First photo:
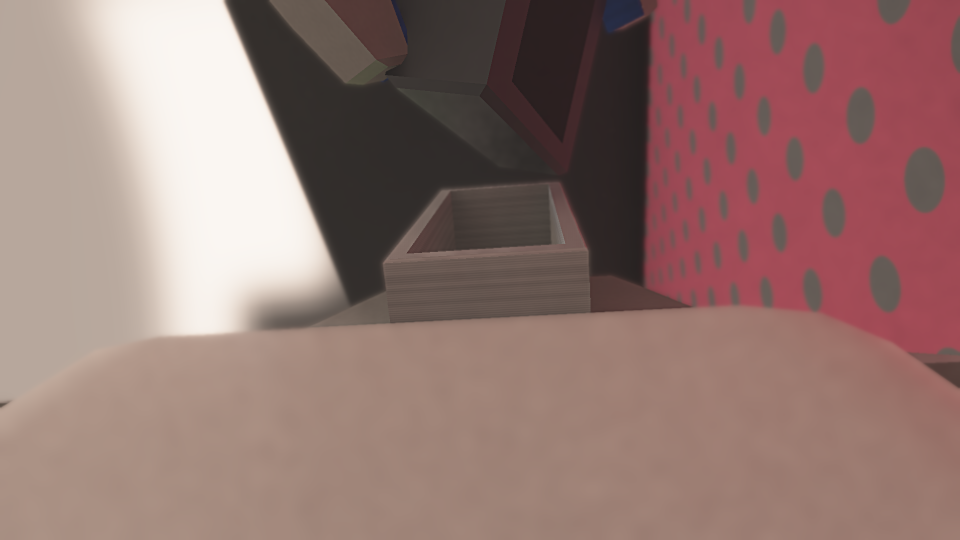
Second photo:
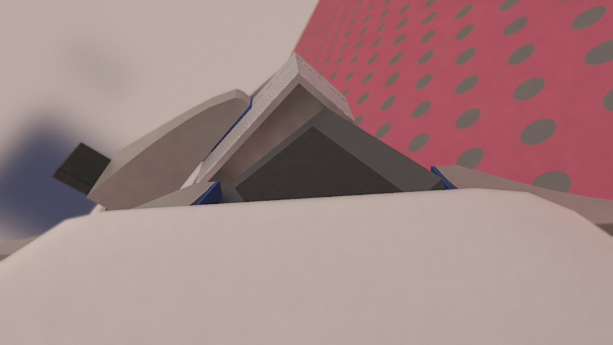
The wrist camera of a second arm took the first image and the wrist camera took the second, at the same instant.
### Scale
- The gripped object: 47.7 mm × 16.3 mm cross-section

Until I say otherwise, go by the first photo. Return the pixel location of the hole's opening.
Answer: (493, 210)

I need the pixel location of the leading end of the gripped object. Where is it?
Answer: (491, 139)

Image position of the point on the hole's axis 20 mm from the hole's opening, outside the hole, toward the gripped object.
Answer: (484, 93)

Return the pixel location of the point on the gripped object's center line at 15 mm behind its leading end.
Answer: (509, 57)

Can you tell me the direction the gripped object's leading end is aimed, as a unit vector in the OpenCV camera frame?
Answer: [-0.22, 0.97, -0.01]

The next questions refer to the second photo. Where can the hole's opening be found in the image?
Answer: (272, 153)

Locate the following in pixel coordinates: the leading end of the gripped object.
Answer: (279, 166)

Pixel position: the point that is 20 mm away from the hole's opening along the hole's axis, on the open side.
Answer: (272, 185)

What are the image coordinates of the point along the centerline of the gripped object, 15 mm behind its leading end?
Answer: (300, 187)

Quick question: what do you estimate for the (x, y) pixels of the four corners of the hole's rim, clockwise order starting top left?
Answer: (298, 82), (344, 121), (250, 211), (205, 183)

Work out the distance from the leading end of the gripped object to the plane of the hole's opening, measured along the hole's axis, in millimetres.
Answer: 12.2

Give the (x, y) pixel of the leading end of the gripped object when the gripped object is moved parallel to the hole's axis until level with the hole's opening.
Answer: (278, 148)

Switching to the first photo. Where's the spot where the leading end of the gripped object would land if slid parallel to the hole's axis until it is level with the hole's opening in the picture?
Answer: (496, 207)

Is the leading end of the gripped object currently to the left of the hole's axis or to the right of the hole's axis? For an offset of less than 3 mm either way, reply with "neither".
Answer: neither

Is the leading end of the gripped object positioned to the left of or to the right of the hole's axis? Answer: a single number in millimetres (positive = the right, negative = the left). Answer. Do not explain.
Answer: +0.5

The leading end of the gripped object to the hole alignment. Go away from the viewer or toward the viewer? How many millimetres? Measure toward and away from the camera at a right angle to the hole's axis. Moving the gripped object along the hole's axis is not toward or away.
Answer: 3.2 mm toward

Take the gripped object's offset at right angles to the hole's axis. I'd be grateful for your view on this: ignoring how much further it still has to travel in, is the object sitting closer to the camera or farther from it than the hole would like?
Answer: farther

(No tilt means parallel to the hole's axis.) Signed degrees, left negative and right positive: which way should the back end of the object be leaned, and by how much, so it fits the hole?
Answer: -17°

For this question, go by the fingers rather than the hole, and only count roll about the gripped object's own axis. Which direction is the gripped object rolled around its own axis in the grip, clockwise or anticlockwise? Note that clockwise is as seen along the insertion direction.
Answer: Anticlockwise

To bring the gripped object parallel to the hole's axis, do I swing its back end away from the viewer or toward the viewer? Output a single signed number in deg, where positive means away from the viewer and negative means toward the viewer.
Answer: -18

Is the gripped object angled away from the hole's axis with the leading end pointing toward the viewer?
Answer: Yes

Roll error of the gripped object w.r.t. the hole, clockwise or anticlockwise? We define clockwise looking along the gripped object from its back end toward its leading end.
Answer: Clockwise
